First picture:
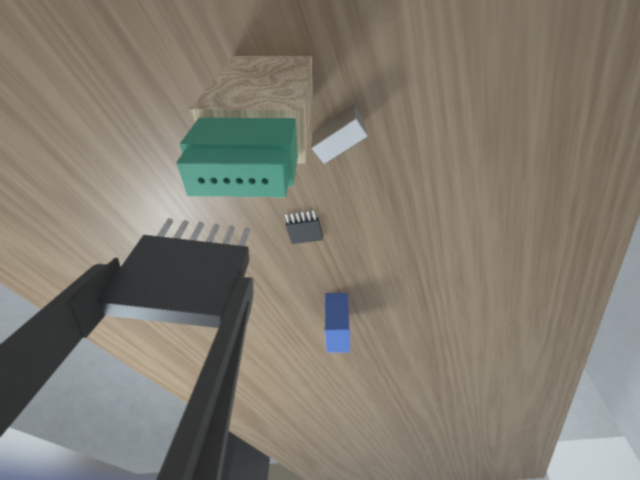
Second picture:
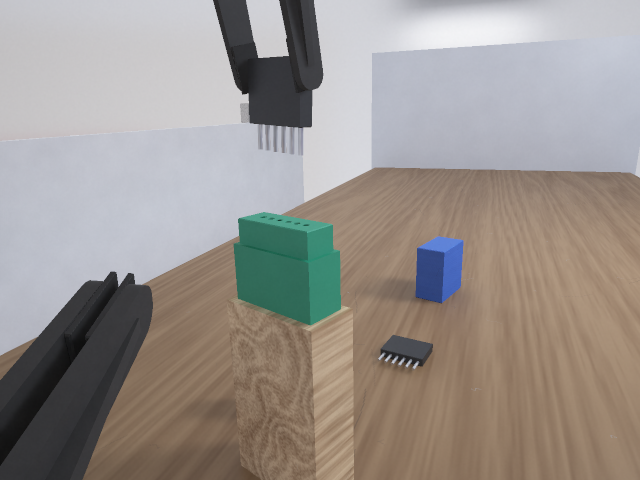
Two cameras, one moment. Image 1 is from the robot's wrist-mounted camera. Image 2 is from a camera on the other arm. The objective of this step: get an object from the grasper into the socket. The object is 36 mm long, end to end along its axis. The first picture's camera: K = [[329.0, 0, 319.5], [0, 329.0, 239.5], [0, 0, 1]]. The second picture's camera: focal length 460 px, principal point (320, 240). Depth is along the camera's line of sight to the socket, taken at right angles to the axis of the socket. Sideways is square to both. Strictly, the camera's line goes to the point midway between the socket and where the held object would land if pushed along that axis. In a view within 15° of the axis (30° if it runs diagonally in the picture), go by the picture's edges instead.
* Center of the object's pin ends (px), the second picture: (279, 152)
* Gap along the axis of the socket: 28.9 mm
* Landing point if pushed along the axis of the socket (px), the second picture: (283, 222)

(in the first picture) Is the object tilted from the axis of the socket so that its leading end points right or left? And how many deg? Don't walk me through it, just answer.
2° right

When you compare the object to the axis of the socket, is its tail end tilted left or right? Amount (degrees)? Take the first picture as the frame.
2° left
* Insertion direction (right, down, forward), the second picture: [0.03, 0.96, 0.27]

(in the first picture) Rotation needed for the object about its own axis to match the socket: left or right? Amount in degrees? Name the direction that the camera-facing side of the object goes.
5° left

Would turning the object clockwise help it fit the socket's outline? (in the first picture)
No.
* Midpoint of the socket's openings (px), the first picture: (232, 181)

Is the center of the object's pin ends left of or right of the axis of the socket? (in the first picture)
Left

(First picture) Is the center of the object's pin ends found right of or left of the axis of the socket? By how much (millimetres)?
1.9 mm left
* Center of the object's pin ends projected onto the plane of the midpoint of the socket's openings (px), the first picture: (228, 177)
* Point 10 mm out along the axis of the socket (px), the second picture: (282, 197)

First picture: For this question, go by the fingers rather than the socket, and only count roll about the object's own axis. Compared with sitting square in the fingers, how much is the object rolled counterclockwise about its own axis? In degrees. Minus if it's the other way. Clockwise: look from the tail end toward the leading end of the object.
0
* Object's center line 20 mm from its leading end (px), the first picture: (186, 269)
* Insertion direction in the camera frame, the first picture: [0.02, -0.68, 0.74]
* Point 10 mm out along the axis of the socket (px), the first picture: (227, 195)
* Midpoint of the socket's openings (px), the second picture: (283, 220)
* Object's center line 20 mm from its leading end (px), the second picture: (278, 100)
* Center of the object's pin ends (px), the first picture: (208, 224)

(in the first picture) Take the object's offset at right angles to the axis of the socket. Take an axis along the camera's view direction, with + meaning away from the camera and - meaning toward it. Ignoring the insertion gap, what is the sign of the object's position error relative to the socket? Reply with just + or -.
-

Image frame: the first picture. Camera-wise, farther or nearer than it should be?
Nearer

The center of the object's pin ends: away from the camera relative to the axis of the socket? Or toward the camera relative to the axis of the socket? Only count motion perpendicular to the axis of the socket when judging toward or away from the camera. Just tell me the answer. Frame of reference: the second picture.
Toward

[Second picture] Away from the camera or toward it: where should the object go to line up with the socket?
Away from it
